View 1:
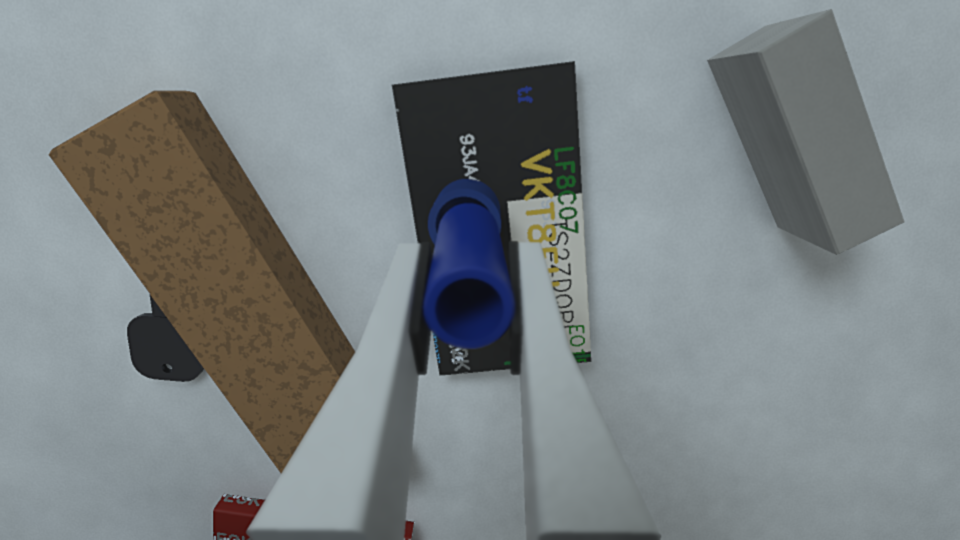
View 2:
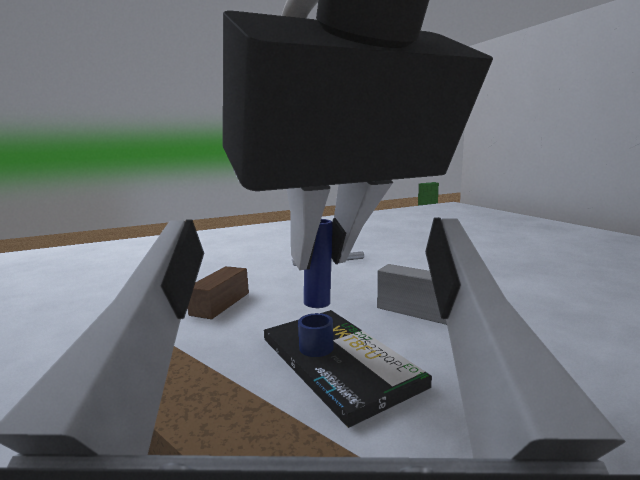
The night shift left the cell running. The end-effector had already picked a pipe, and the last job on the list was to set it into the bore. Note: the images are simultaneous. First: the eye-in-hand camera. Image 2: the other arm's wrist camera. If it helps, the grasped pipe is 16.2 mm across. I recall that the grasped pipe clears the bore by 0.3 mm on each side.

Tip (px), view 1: x=468, y=232
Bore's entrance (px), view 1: x=464, y=225
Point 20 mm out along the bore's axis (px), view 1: x=460, y=244
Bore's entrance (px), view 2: x=315, y=320
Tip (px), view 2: x=316, y=302
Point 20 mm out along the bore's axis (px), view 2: x=314, y=290
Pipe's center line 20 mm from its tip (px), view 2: x=317, y=271
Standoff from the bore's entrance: 11.2 mm
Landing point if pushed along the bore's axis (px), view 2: x=317, y=319
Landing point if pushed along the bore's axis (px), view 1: x=470, y=222

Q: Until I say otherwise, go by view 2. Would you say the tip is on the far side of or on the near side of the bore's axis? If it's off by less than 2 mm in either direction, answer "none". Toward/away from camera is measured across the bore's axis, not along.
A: none

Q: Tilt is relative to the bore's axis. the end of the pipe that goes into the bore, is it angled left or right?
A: left

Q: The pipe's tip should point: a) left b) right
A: b

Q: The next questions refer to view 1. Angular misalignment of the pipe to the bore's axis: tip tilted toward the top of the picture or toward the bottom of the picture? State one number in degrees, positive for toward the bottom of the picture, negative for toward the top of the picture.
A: -1
